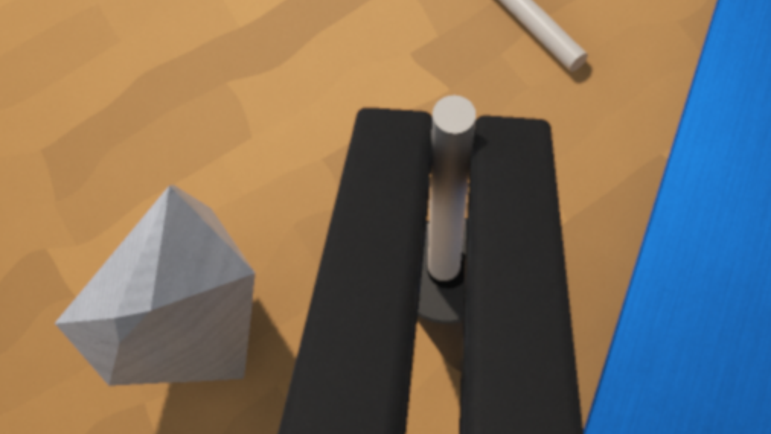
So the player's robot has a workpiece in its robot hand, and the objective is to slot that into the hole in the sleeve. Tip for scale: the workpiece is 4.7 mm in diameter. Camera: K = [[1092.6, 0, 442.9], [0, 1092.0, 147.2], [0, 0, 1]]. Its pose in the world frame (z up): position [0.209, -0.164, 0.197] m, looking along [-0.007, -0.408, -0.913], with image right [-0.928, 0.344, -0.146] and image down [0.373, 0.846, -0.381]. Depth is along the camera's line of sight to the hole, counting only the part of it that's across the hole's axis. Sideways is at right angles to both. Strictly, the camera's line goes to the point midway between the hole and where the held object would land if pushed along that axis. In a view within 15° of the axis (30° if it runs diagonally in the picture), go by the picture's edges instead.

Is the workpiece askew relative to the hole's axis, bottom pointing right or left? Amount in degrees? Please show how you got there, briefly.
Bottom at (443, 265)
30 mm back along its center line: (449, 177)
If it were straight, that would be at (408, 195)
The difference has a component of 45.7 px right
At about 8.17 px/mm, that's 45.7 / 8.17 = 5.6 mm
Its upper end leans asin(5.6 / 30) = 11° that way, so its bottom points left
Answer: 11 degrees left
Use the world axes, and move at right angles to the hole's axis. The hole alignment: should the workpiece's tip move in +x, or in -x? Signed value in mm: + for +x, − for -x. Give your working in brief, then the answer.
Move right ≈ 0.4 mm, along [-1.00, -0.10, 0.00]
Move away from the camera ≈ 0.1 mm, along [0.10, -1.00, 0.00]
x: 0.4 × -1.0 + 0.1 × 0.1 = -0.4 mm
Answer: -0.4
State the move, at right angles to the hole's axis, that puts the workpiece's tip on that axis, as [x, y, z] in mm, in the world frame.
[-0.4, -0.2, 0.0]
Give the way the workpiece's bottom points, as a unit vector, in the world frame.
[0.19, 0.01, -0.98]
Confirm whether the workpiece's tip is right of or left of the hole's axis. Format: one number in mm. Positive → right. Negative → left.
-0.4
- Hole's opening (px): (448, 268)
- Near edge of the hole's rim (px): (458, 286)
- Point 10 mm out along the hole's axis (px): (438, 248)
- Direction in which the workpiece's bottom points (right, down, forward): [-0.02, 0.46, 0.89]
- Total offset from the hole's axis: 0.4 mm
